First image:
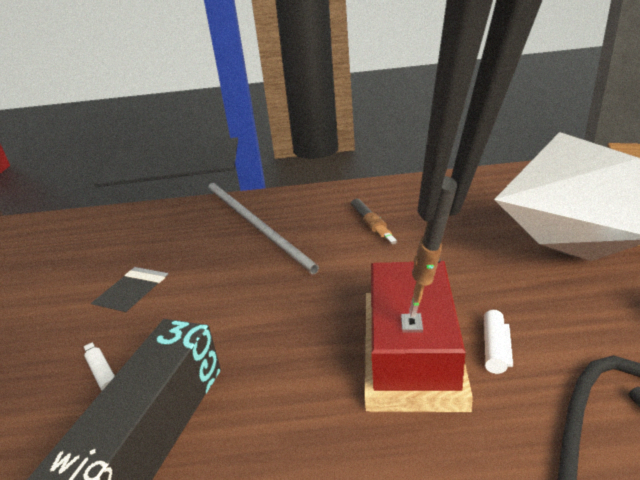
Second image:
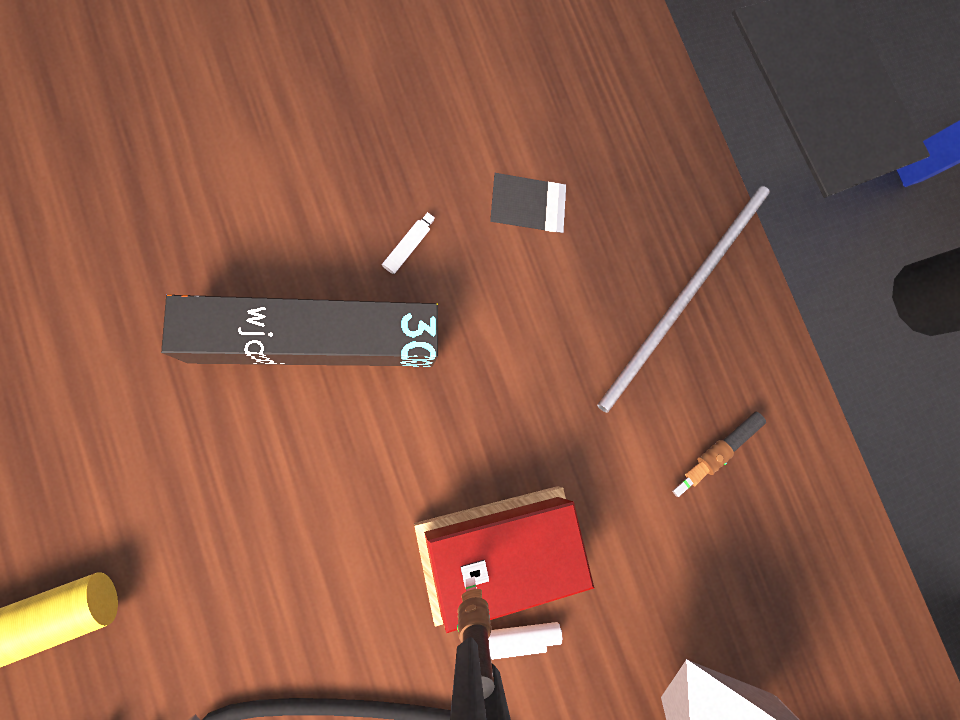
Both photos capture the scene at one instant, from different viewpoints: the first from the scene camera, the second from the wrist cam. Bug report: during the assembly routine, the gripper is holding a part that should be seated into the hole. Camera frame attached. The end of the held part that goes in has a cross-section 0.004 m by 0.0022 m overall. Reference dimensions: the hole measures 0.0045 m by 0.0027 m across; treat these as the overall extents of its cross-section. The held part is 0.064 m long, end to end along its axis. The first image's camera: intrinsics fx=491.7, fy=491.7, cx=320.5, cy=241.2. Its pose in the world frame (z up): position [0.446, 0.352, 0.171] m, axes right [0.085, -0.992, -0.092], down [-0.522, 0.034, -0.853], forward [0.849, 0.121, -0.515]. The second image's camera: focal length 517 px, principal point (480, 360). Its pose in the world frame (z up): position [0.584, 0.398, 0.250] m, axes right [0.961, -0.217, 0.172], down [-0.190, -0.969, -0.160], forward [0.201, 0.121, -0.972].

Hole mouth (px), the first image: (411, 321)
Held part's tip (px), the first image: (412, 313)
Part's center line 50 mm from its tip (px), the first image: (438, 216)
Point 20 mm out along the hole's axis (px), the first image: (412, 282)
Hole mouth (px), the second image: (475, 574)
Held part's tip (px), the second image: (470, 580)
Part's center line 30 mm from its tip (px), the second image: (474, 621)
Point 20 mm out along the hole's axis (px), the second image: (484, 587)
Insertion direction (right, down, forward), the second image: [-0.17, 0.16, 0.97]
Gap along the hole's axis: 6.6 mm
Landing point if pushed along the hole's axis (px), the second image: (468, 576)
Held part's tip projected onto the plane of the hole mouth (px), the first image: (412, 325)
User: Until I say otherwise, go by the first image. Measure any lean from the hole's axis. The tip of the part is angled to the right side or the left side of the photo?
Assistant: It is angled to the left side.
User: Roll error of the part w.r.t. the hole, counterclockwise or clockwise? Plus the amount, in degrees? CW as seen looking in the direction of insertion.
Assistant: Counterclockwise, 4 degrees
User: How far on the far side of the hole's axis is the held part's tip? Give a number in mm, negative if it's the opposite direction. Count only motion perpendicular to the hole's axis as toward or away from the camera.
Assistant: -2.9
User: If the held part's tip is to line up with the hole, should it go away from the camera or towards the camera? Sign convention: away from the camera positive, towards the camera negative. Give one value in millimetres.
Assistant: +2.9
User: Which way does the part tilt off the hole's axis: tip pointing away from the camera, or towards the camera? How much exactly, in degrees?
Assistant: Away, 8 degrees
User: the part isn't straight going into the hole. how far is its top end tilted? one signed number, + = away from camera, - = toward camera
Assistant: -8°
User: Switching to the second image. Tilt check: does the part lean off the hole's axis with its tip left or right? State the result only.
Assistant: Right
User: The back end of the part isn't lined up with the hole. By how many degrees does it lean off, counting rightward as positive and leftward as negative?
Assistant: -7°
